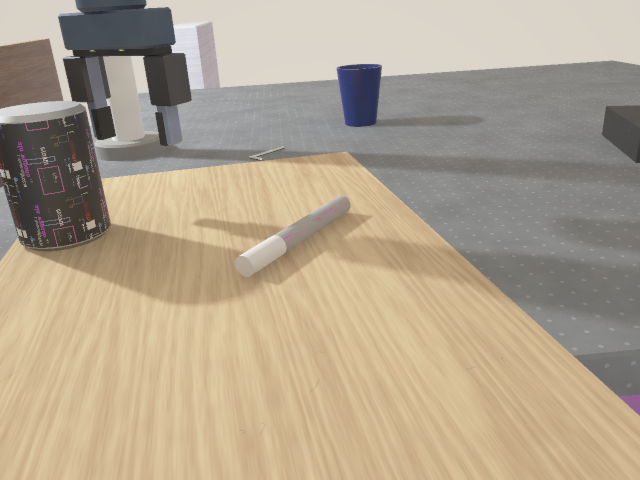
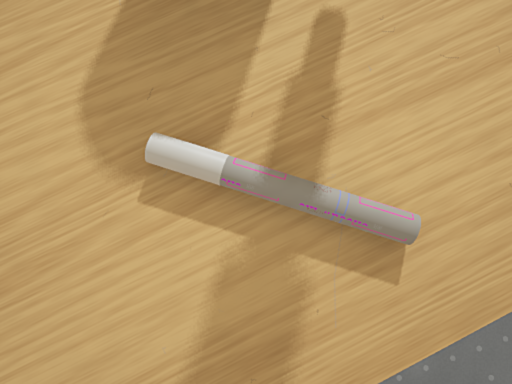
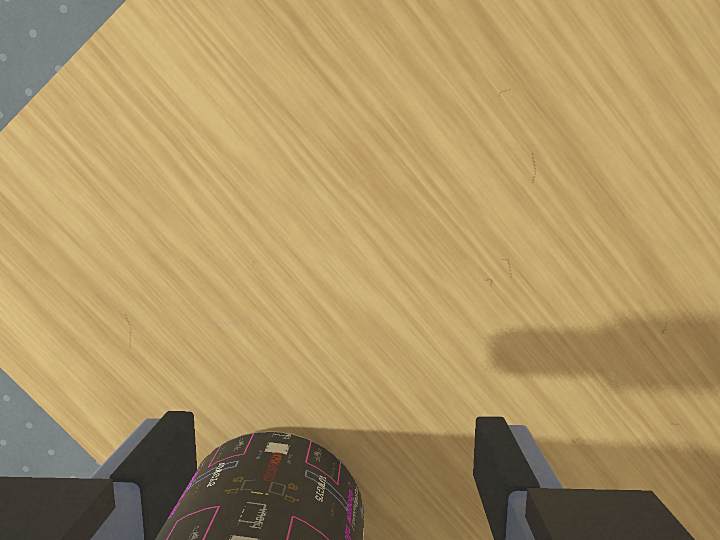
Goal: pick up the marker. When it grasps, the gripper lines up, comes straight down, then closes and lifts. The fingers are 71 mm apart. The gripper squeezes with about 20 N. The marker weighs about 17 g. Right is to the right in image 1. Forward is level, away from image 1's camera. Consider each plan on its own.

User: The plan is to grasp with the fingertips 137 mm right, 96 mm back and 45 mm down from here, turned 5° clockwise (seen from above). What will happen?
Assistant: The fingers miss it, and close on air.

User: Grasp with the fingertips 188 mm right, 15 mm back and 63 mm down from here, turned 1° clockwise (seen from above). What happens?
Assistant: The fingers miss it, and close on air.

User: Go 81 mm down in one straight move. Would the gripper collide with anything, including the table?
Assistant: Yes.

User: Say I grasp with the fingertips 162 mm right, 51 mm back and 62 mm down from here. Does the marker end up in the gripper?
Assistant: Yes.

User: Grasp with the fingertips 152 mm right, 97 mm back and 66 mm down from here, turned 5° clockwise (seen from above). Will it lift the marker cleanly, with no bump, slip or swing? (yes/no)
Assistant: yes

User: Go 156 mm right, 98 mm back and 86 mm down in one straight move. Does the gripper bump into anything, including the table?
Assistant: Yes.

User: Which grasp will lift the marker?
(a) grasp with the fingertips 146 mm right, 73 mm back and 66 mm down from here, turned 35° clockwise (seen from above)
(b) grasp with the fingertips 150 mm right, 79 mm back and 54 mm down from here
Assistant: (a)

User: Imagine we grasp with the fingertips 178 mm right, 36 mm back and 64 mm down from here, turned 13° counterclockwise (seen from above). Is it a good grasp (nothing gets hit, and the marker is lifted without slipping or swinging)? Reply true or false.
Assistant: true

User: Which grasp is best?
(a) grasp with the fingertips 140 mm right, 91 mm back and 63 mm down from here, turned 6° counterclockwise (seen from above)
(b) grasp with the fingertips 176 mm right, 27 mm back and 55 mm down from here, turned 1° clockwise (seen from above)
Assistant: (a)
